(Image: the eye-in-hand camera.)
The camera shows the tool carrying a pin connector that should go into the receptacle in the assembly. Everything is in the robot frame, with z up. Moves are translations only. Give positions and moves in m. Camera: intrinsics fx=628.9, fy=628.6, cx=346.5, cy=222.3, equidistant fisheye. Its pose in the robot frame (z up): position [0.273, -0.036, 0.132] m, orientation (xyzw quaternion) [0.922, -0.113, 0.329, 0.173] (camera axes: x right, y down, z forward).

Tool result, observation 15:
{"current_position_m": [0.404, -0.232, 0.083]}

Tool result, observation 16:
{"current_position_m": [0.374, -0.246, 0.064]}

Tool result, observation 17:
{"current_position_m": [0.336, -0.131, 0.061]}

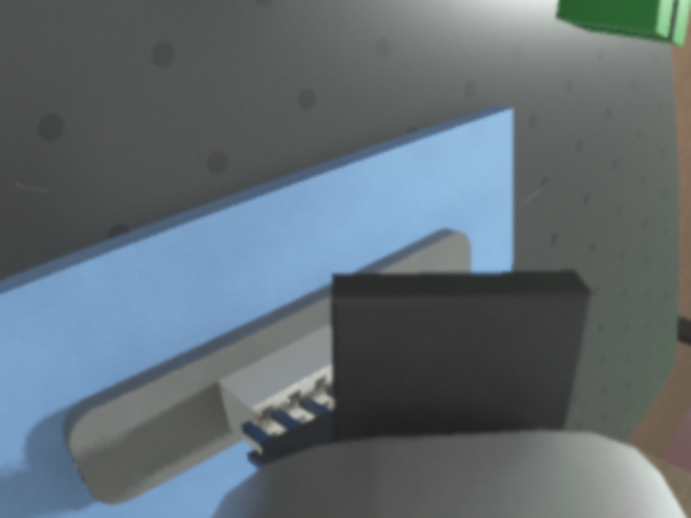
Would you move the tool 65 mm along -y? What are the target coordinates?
[0.336, -0.196, 0.061]
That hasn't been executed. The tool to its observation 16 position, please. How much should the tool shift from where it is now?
[0.038, -0.115, 0.003]
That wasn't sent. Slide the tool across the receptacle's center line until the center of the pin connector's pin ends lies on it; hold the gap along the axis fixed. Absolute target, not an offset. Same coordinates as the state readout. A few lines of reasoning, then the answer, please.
Now at [0.336, -0.131, 0.061]
Move by [0.008, 0.000, 0.000]
x: 0.336 + 0.008 = 0.344
y: -0.131 + 0.000 = -0.131
z: 0.061 + 0.000 = 0.061
So: [0.344, -0.131, 0.061]
